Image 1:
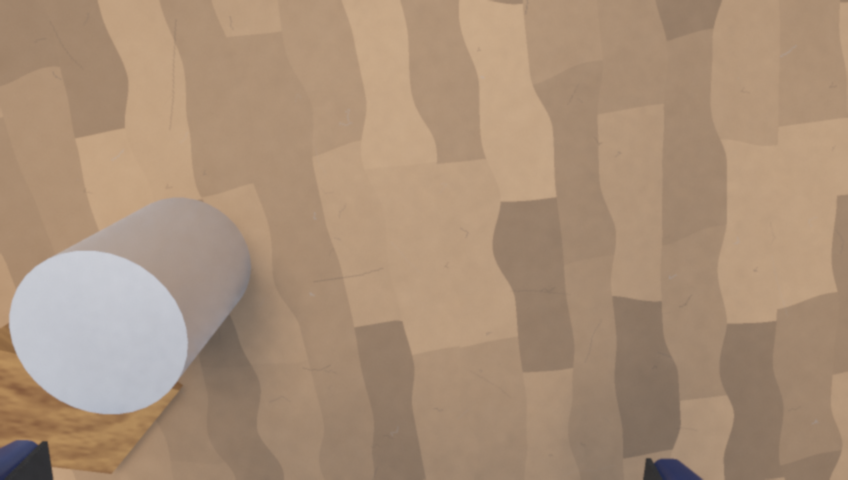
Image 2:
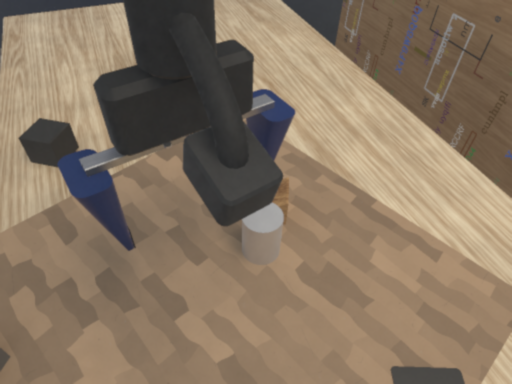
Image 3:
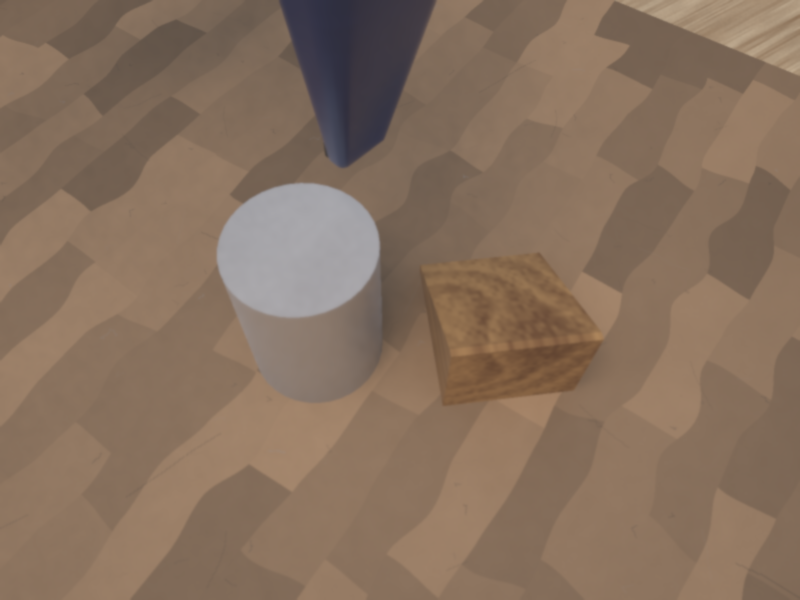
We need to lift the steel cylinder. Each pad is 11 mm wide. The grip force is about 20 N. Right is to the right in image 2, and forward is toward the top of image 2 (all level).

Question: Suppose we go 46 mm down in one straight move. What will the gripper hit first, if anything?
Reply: The steel cylinder
